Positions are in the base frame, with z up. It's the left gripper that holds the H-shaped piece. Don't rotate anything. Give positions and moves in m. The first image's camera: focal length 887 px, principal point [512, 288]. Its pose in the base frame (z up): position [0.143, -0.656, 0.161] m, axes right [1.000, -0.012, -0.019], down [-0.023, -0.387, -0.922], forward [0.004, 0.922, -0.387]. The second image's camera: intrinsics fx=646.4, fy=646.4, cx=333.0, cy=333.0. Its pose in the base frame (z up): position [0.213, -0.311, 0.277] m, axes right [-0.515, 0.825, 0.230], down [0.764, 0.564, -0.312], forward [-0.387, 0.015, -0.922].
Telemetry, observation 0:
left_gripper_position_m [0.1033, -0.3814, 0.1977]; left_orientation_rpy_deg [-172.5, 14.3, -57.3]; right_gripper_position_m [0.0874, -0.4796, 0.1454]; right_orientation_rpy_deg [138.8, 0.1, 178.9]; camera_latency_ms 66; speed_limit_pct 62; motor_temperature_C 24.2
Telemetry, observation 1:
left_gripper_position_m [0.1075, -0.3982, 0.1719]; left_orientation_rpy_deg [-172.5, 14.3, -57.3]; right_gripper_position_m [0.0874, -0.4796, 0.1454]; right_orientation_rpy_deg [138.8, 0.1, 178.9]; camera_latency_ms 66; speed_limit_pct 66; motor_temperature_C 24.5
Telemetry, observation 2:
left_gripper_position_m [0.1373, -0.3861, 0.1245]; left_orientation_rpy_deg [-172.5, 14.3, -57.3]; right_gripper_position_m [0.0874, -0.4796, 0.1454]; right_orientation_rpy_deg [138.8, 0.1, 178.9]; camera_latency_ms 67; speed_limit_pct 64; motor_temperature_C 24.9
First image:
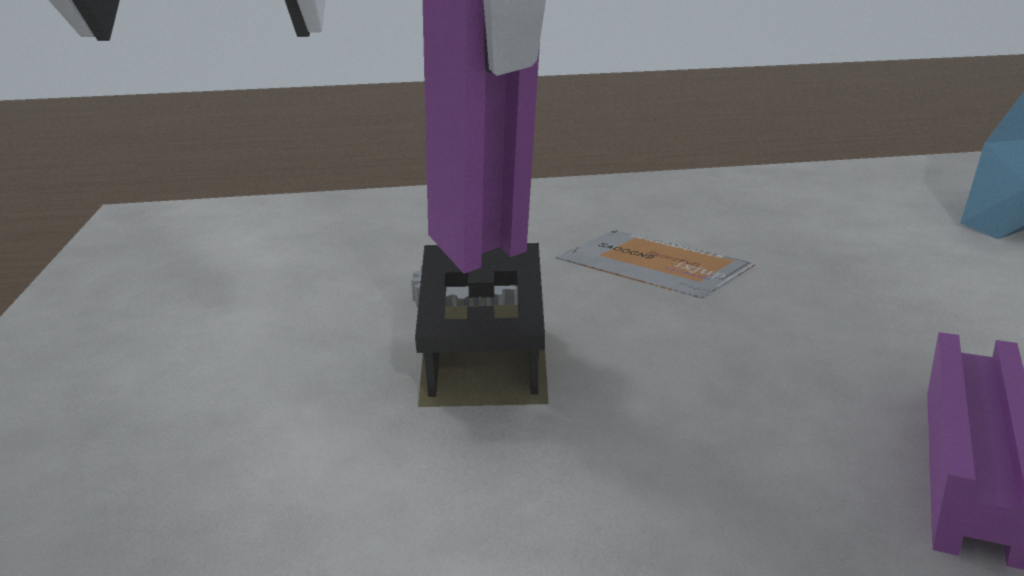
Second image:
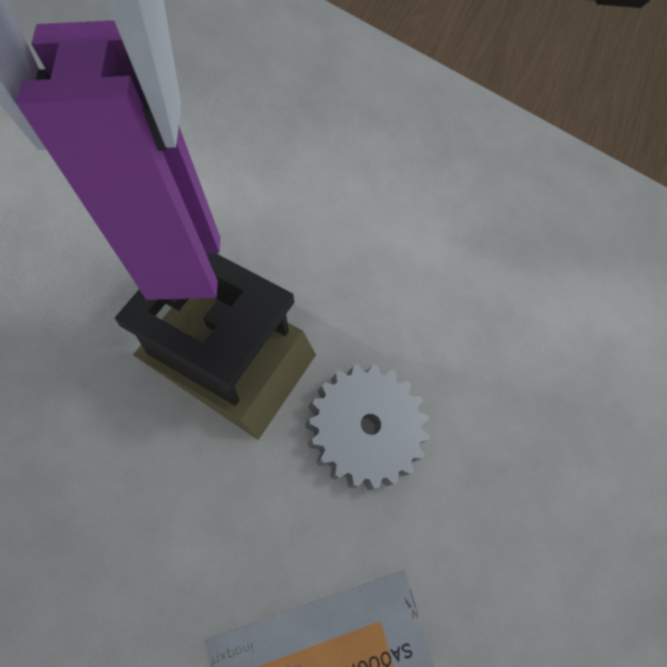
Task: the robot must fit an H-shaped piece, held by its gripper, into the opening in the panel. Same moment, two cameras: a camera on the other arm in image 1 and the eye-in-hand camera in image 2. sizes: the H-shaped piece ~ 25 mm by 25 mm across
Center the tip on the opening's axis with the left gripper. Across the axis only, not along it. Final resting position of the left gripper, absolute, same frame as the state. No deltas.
[0.1378, -0.3861, 0.1245]
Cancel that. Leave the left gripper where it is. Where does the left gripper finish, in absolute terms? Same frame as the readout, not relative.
[0.1373, -0.3861, 0.1245]
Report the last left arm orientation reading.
[-172.5, 14.3, -57.3]
